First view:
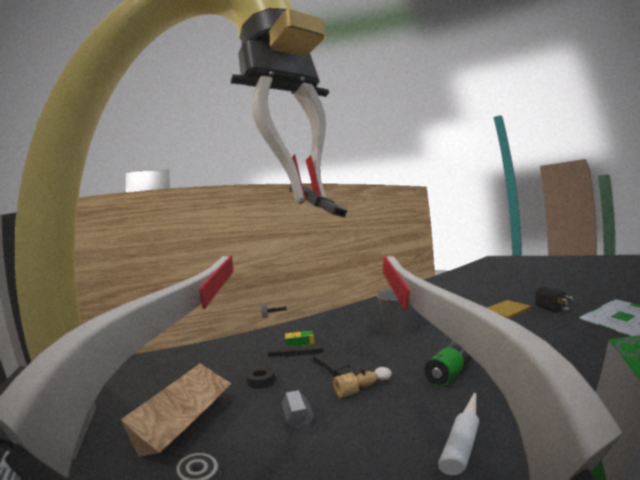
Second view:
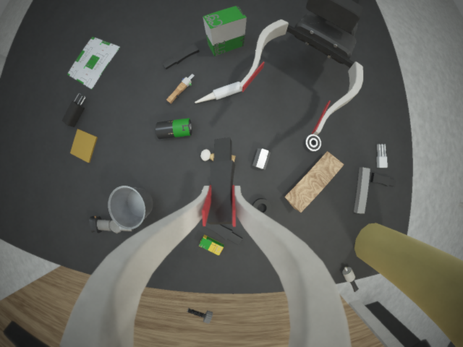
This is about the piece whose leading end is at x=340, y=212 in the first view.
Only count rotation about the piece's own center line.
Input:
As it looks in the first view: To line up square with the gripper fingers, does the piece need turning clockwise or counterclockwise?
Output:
counterclockwise

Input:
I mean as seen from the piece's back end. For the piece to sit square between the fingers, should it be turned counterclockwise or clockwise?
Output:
clockwise
